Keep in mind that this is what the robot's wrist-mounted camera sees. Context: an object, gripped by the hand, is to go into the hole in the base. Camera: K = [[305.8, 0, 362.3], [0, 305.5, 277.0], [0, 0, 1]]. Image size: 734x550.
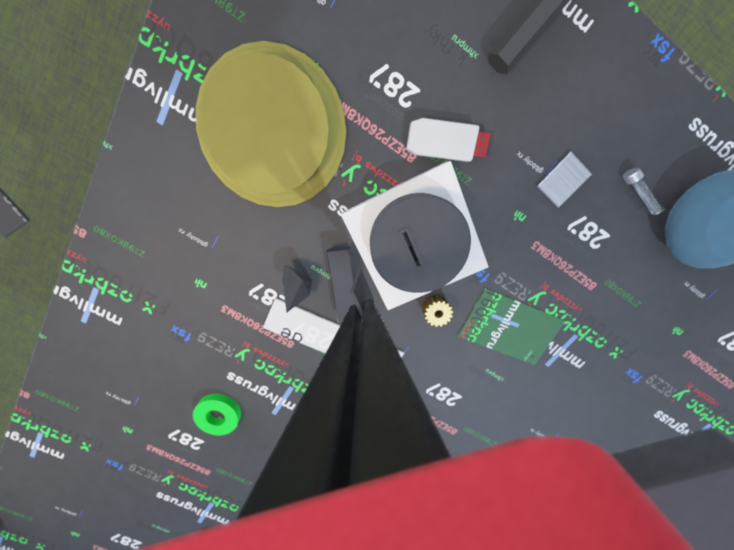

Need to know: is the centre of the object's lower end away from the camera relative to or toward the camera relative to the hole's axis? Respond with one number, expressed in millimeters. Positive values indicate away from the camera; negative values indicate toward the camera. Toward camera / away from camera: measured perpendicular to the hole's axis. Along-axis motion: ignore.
12
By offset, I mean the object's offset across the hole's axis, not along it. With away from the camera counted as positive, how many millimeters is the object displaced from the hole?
12 mm
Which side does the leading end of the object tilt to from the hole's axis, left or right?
right
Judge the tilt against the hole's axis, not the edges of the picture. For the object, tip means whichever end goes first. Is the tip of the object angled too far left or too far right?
Too far right
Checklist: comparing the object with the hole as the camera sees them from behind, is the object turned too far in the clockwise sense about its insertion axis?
Yes
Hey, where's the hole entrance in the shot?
(411, 249)
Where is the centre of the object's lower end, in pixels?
(367, 286)
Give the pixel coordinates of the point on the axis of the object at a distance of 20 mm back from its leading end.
(363, 300)
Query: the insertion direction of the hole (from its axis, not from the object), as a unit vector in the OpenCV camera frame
[0.00, -0.33, 0.94]
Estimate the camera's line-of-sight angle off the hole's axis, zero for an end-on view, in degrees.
16.6°
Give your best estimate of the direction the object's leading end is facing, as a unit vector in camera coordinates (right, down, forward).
[0.12, -0.38, 0.92]
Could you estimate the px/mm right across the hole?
1.6
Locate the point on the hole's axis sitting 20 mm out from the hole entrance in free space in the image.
(417, 258)
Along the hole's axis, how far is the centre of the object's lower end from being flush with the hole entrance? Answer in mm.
11 mm
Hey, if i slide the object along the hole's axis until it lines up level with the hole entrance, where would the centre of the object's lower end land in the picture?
(366, 280)
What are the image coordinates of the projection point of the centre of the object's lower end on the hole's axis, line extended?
(414, 254)
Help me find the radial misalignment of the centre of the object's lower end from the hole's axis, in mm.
35 mm
